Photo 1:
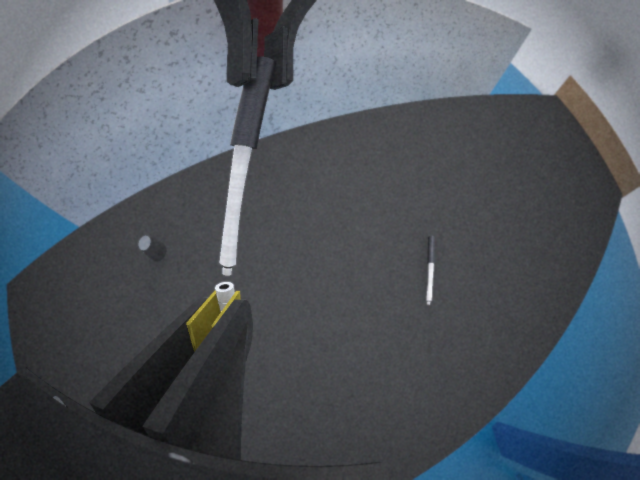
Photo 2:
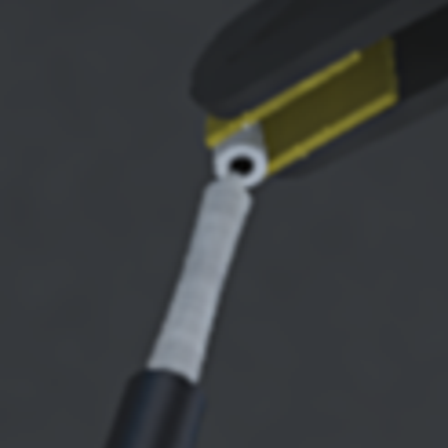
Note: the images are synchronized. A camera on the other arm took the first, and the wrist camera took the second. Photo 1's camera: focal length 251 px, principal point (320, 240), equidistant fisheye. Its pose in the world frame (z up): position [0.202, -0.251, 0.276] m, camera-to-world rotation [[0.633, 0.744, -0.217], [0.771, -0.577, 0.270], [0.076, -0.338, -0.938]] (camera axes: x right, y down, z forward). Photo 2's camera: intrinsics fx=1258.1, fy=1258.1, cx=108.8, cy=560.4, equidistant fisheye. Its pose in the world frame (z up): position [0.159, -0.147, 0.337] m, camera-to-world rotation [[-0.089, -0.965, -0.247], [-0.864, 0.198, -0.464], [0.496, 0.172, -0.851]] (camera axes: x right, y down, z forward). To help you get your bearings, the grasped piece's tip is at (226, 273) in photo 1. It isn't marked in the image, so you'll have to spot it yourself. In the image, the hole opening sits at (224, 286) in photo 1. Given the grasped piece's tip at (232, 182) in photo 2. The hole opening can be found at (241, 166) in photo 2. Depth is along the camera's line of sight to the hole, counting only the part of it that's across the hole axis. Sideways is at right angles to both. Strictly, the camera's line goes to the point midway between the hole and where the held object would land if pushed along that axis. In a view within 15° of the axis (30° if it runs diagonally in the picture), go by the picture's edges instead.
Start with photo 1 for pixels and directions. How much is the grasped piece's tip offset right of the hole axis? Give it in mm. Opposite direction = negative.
2.2

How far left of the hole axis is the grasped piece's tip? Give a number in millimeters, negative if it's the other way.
-2.2

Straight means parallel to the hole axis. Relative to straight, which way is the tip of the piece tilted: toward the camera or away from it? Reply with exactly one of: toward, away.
toward

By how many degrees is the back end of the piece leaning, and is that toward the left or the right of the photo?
13°, toward the right.
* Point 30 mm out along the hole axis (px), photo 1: (212, 217)
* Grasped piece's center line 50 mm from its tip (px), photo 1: (243, 148)
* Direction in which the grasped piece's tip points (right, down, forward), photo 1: [-0.19, 0.96, 0.21]
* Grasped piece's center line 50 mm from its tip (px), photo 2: (165, 394)
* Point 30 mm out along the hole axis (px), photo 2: (257, 286)
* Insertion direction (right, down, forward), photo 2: [0.00, -0.79, 0.61]
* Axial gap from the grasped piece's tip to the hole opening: 5.8 mm
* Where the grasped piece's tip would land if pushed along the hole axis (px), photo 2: (229, 161)
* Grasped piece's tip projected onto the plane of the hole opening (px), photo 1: (229, 286)

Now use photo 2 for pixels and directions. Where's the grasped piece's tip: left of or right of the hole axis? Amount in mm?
Left, 1.7 mm

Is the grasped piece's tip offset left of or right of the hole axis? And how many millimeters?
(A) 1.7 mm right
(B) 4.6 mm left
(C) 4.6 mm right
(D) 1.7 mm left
D
